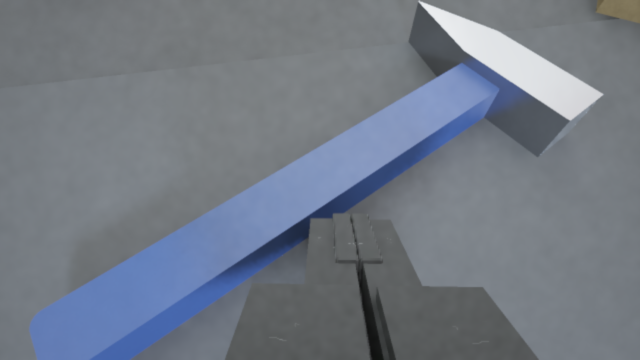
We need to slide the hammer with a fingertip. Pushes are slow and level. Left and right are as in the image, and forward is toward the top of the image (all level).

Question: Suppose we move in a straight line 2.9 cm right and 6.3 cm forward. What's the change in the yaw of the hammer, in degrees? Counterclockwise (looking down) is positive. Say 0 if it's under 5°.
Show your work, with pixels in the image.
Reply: The push goes from (349, 240) to (405, 113).
In the image, it goes mostly up.
The center of mass is at (479, 90).
The push's line passes left of the center of mass.
Pushing up, left of the center of mass, turns it clockwise.
Answer: -27
